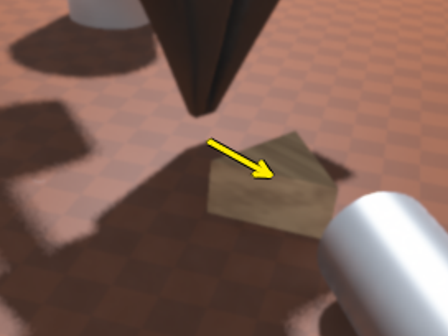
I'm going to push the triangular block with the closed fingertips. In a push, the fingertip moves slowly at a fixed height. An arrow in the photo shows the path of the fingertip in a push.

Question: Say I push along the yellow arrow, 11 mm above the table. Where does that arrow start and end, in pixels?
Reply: From (210, 141) to (269, 174)

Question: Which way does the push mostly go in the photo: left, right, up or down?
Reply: right

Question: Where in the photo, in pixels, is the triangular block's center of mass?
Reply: (277, 184)

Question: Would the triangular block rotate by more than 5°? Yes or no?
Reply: No
